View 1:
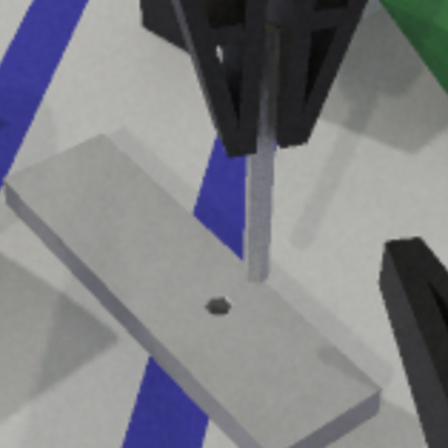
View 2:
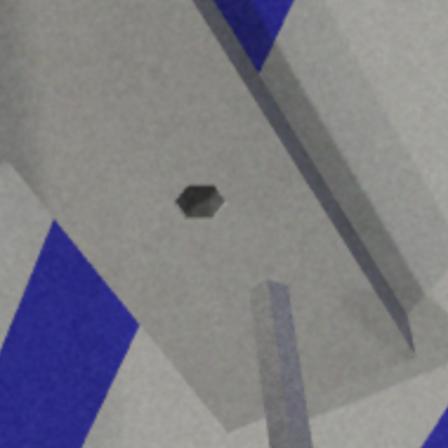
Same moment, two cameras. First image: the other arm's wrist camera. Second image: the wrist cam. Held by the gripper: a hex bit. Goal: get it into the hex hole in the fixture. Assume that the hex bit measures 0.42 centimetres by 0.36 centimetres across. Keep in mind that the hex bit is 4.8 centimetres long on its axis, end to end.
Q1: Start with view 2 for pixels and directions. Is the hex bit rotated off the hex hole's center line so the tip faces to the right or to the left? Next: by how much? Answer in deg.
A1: 0°
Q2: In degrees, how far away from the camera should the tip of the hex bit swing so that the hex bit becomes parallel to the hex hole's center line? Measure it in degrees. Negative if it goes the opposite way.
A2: 0
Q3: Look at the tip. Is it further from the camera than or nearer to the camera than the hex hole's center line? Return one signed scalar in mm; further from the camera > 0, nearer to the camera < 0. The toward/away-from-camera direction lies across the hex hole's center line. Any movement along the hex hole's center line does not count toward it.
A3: 3.7
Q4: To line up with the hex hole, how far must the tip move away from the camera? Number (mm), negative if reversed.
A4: -3.7
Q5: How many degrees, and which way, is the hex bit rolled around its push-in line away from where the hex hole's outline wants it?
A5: 21° clockwise.
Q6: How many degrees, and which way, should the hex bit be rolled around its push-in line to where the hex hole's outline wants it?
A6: 21° counterclockwise.
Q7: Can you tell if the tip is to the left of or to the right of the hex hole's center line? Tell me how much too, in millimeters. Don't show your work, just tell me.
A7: Right, 5.1 mm
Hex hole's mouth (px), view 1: (218, 305)
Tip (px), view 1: (256, 276)
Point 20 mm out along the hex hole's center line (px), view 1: (219, 217)
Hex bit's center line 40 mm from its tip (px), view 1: (263, 73)
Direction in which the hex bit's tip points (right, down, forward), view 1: [0.00, 0.70, 0.72]
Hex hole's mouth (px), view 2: (200, 202)
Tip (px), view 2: (268, 294)
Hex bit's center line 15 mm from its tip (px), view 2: (286, 413)
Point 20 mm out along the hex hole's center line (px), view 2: (218, 355)
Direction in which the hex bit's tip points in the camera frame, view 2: [-0.17, -0.76, 0.63]
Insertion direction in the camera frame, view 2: [-0.17, -0.76, 0.63]
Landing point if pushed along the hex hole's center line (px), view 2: (259, 226)
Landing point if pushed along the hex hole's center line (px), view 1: (254, 315)
